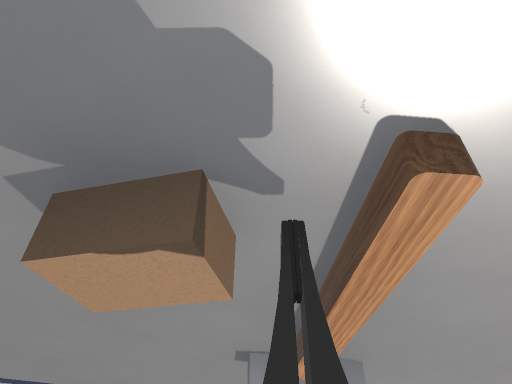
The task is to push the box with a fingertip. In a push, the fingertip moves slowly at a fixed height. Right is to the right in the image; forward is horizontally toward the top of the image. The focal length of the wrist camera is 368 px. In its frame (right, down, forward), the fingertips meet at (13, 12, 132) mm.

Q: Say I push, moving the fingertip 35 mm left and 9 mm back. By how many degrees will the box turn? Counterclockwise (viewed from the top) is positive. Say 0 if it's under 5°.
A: 0

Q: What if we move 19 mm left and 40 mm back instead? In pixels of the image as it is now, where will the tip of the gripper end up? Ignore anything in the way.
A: (241, 276)

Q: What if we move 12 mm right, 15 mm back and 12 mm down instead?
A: (315, 221)

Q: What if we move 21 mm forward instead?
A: (297, 186)
